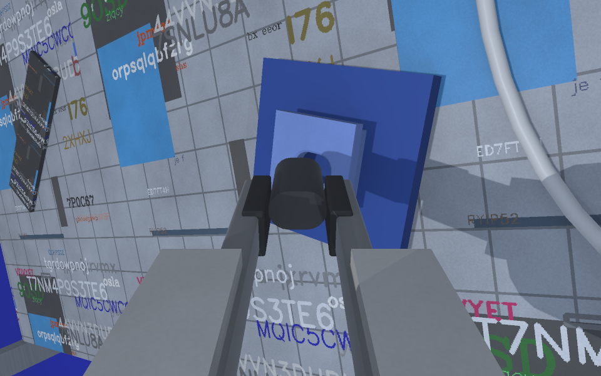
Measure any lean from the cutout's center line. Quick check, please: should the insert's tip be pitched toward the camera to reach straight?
Yes
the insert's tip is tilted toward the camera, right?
no
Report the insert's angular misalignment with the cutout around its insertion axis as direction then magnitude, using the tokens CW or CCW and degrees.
CCW 5
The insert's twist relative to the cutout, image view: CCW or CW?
CCW
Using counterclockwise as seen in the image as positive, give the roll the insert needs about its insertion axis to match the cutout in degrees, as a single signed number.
-5
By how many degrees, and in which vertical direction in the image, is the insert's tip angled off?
19° up
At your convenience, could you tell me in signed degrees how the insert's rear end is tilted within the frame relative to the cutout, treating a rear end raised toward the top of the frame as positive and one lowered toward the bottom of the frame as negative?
-19°
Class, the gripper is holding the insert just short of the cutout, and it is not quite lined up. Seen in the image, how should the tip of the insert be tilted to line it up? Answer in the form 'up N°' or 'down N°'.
down 19°
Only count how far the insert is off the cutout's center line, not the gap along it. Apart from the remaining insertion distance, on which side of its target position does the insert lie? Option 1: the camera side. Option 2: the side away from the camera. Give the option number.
1
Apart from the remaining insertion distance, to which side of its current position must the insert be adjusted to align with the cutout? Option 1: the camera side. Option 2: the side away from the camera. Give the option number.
2
